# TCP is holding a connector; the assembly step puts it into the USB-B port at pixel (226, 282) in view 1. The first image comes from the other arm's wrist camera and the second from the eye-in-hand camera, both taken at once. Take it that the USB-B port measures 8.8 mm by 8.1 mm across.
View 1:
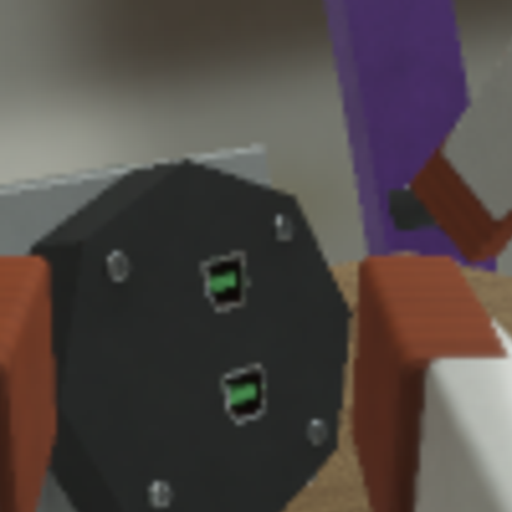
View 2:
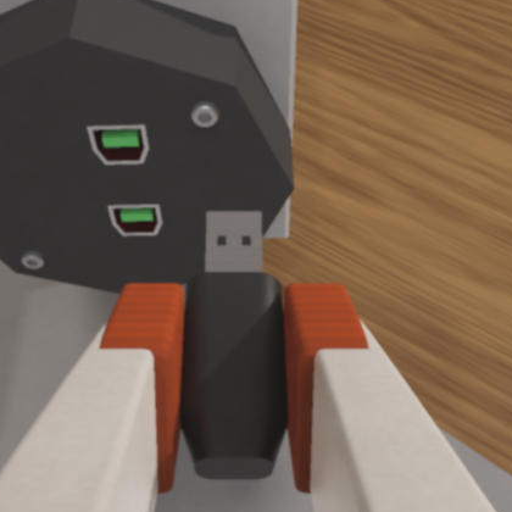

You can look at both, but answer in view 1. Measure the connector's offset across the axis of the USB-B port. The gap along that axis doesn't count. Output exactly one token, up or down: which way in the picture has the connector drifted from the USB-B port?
up
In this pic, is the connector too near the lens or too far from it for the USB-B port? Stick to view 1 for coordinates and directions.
Too far
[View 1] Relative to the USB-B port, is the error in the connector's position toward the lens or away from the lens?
Away from the lens
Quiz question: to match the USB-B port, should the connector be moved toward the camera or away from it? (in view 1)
Toward it
